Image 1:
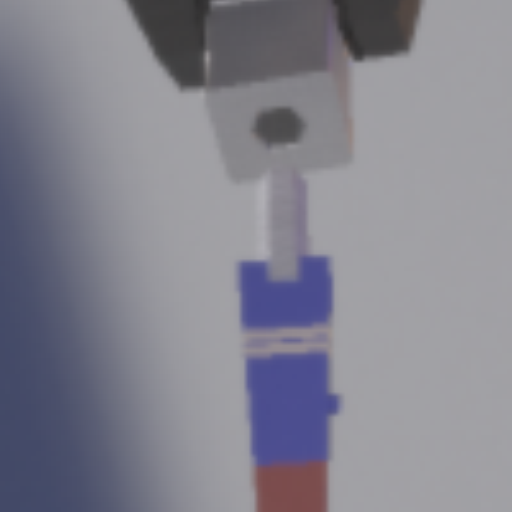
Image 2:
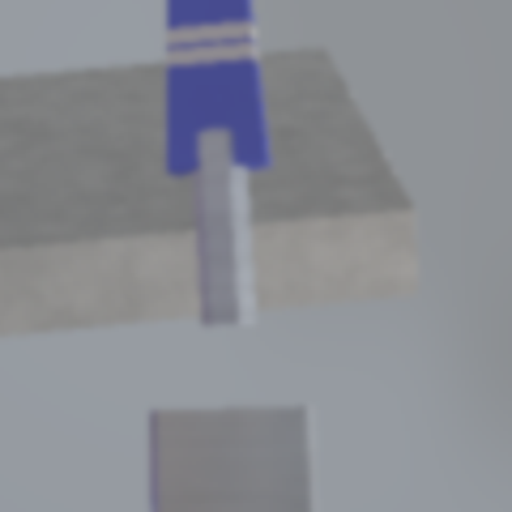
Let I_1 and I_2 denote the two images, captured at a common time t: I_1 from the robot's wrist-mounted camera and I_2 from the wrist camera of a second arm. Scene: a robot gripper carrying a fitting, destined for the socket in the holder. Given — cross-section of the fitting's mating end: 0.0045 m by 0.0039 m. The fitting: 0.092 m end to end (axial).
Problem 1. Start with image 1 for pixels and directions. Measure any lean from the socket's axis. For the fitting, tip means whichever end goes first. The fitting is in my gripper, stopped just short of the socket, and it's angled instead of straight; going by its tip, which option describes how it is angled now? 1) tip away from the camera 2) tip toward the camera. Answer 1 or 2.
1
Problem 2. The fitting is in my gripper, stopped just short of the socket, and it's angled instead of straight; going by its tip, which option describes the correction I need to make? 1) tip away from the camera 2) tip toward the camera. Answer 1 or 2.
2
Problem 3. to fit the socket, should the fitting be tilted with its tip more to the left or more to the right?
right
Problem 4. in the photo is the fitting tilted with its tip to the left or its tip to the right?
left
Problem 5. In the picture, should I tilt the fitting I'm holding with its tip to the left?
No
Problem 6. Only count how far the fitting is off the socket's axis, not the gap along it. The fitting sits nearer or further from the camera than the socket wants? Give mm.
Further, 1 mm.
